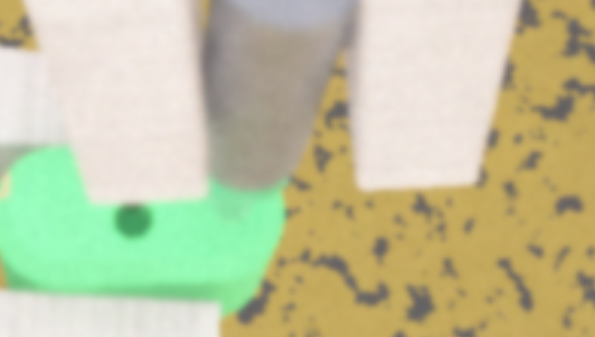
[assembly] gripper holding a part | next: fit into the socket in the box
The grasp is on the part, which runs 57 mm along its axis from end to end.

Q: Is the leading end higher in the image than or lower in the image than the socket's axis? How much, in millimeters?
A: 1.2 mm higher
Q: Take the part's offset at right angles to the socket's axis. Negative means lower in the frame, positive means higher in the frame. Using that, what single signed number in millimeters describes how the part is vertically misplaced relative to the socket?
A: +1.2 mm
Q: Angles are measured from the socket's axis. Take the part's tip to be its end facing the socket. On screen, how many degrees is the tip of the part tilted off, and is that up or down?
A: 2°, down
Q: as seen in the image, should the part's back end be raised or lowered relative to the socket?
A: it should be lowered.
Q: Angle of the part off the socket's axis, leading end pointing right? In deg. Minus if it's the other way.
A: 0
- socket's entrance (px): (133, 219)
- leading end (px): (231, 206)
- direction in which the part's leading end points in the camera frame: [-0.05, 0.33, 0.94]
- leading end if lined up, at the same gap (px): (133, 216)
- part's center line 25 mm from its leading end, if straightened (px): (252, 134)
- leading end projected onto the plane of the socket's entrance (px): (229, 209)
